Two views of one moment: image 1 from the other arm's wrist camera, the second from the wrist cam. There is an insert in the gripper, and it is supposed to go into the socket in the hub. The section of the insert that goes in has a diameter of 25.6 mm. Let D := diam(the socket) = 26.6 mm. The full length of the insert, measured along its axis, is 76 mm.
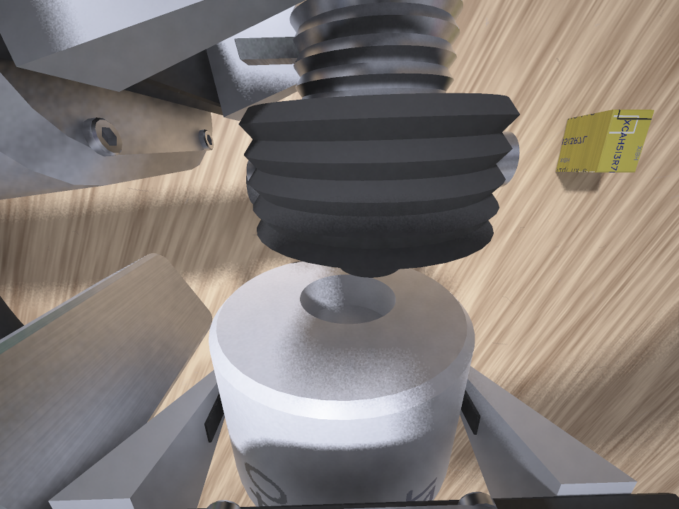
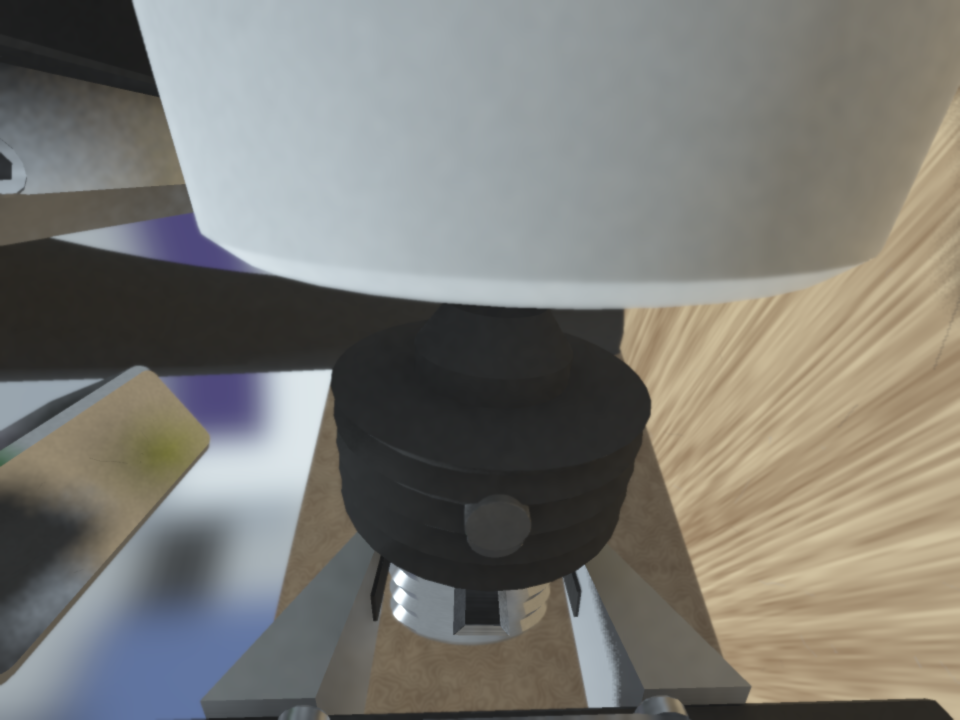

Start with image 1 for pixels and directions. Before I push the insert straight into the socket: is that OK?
Not yet. Tilt the insert's back end 3° to the far side, pivoting on its tip. Move the insert 5 mm left and 4 mm to the far side. Then guide it straight in.
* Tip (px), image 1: (369, 262)
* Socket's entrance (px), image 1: (347, 295)
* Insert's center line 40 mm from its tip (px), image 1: (372, 71)
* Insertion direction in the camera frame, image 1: [0.01, 0.93, 0.37]
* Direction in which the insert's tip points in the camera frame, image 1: [0.03, 0.90, 0.43]
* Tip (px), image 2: (497, 301)
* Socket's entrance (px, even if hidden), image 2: (537, 225)
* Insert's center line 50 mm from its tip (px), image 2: (475, 531)
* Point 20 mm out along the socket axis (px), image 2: (527, 361)
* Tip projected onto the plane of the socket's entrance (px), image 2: (500, 219)
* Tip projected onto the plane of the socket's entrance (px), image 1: (367, 303)
